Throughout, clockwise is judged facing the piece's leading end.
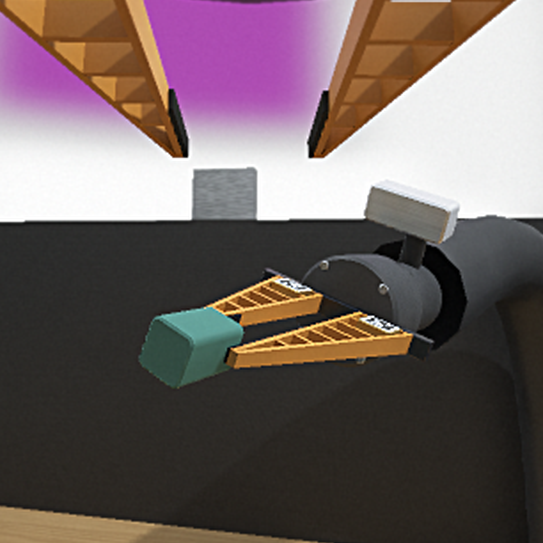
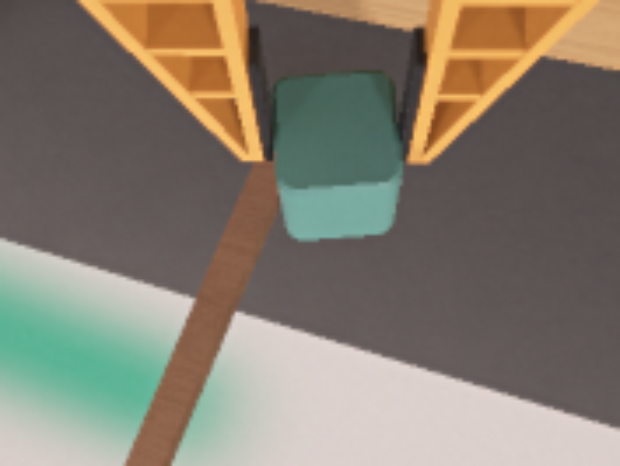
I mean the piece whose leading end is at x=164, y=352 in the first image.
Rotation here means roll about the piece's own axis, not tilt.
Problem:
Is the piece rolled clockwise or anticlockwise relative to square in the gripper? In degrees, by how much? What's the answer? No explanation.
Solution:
Clockwise, 5 degrees
